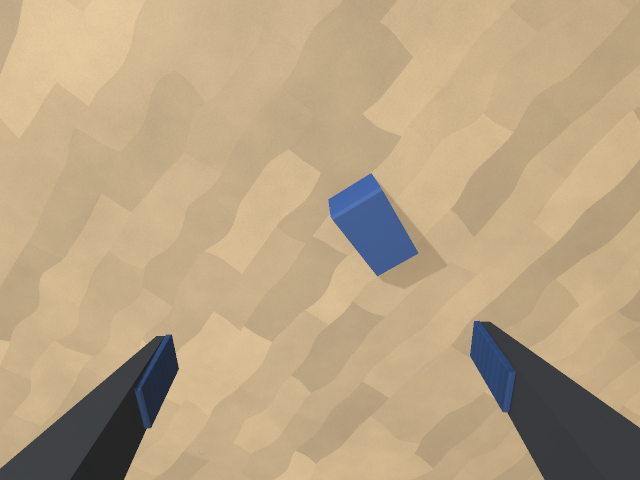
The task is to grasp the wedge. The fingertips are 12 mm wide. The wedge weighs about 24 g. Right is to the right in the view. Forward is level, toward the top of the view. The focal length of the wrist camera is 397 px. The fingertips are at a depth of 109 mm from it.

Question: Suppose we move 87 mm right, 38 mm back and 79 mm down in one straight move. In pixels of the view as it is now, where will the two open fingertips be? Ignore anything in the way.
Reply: (412, 314) and (574, 307)

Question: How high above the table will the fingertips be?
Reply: 43 mm

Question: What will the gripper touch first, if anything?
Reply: Nothing
